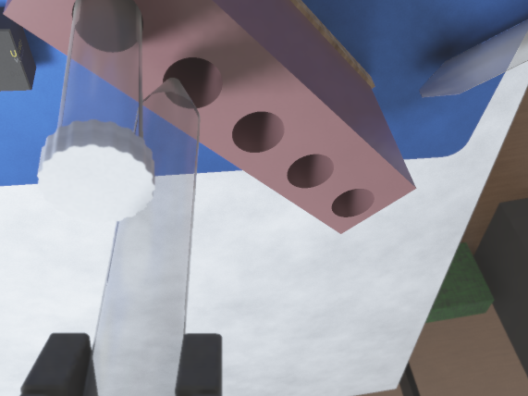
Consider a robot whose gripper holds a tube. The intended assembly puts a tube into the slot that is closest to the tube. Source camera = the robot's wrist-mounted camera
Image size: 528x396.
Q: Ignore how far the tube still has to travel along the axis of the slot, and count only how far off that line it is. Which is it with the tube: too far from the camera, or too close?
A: Too close to the camera, 2.6 mm.
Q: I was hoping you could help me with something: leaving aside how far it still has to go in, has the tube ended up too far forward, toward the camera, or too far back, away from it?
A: forward
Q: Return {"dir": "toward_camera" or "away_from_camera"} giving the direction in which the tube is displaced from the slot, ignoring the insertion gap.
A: {"dir": "toward_camera"}
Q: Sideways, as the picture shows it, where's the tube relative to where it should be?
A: Too far left
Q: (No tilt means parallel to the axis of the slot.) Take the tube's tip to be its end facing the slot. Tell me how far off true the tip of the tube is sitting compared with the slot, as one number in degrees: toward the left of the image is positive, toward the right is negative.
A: -7°
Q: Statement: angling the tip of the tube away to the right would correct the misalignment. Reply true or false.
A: false
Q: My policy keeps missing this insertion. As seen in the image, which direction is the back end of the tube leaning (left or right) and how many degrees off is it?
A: Left, 7 degrees
